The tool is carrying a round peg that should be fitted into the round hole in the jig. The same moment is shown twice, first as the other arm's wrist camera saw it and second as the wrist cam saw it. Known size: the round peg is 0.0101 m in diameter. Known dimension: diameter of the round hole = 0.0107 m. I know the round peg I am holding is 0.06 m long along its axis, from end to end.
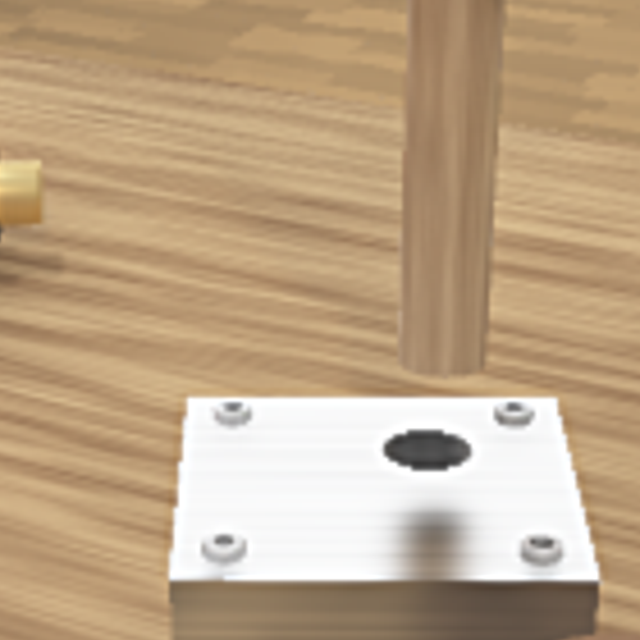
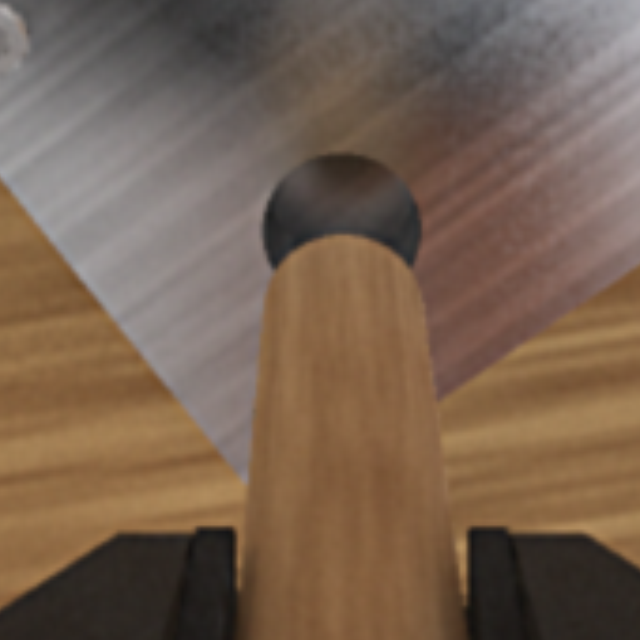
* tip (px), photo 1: [441, 359]
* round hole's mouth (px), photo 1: [427, 449]
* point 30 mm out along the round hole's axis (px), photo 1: [438, 203]
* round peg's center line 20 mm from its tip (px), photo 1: [448, 191]
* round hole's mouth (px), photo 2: [341, 231]
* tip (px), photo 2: [343, 313]
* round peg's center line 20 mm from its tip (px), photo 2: [345, 423]
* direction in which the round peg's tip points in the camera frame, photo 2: [-0.01, -0.33, 0.95]
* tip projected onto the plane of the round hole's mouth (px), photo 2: [342, 266]
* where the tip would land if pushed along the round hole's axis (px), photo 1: [438, 442]
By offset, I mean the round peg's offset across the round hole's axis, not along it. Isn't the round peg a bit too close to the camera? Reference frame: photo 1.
No
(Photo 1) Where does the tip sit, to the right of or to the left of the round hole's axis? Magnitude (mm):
right, 1 mm
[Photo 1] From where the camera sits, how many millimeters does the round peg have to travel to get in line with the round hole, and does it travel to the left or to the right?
1 mm, to the left
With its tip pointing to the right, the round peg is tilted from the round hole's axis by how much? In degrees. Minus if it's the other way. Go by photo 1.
0.3
